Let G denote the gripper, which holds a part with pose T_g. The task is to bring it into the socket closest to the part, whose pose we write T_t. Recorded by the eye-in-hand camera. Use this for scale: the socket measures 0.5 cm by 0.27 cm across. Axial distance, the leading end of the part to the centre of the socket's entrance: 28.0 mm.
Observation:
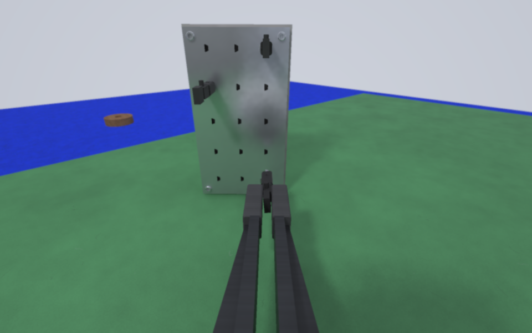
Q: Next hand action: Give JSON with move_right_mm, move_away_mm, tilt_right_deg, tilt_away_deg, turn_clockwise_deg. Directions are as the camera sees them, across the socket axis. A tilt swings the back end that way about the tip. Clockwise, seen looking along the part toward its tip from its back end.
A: {"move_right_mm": -1.2, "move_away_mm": -4.7, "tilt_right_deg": 0, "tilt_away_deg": 2, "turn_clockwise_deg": 5}
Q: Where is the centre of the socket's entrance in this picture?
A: (265, 151)
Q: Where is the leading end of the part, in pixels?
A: (267, 172)
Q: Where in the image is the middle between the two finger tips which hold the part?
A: (267, 194)
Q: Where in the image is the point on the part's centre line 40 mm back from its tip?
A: (267, 200)
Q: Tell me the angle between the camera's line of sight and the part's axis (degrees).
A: 25.1°
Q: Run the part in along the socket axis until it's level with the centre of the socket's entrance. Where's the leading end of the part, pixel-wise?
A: (267, 157)
